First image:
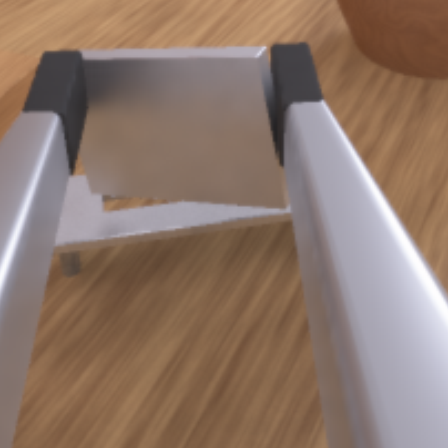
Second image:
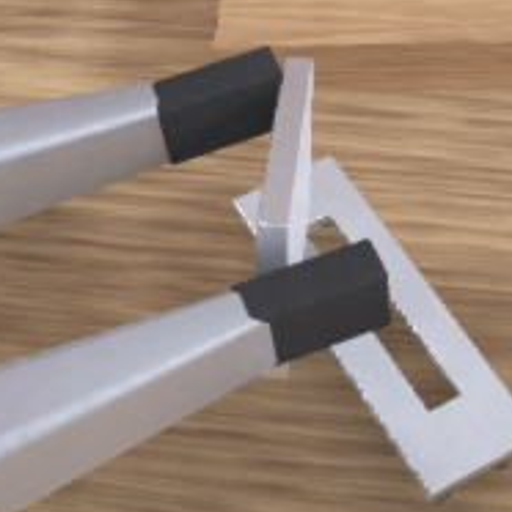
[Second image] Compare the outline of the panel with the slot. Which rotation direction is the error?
Clockwise

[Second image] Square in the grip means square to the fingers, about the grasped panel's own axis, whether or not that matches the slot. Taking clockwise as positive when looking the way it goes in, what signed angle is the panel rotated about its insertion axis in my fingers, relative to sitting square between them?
25°

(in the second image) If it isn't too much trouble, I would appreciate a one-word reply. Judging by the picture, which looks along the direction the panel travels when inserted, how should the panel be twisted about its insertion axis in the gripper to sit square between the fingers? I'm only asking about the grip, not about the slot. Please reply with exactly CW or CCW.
CCW

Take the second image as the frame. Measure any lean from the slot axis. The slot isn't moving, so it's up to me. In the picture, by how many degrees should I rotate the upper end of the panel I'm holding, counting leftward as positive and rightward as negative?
7°

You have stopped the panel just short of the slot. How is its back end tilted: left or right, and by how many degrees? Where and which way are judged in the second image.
Right, 7°

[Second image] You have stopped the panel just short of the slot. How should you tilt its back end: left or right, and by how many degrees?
Left, 7°

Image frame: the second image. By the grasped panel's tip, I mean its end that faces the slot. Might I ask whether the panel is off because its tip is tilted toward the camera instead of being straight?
Yes

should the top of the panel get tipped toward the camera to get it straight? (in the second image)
yes

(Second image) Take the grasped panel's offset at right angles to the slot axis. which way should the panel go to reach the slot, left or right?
right

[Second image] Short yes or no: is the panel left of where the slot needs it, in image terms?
Yes
